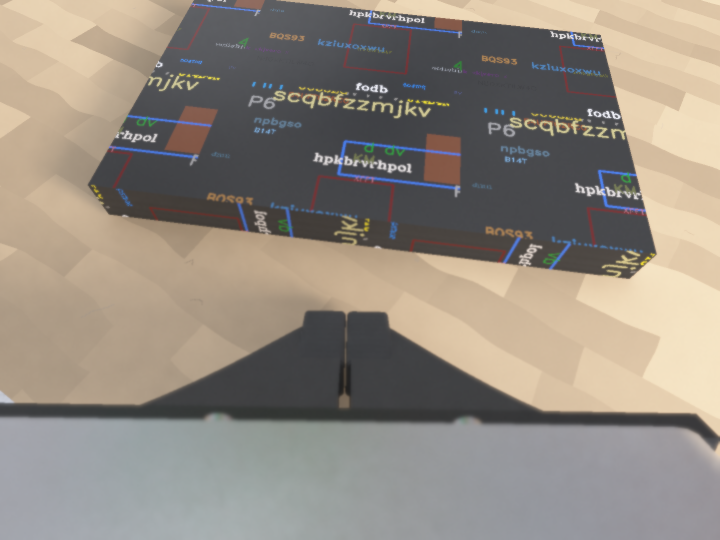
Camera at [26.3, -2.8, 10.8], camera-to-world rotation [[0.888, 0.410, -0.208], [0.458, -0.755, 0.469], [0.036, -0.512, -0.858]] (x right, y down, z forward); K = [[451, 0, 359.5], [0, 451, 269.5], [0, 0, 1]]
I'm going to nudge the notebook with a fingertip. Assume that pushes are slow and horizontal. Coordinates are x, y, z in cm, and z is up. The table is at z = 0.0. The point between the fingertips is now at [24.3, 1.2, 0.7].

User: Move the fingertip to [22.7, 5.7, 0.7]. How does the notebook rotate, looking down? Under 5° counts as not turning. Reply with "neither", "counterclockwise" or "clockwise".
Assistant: neither

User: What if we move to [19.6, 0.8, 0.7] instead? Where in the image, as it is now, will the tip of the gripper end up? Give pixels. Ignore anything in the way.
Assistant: [182, 260]

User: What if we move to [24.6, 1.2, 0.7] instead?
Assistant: [357, 332]
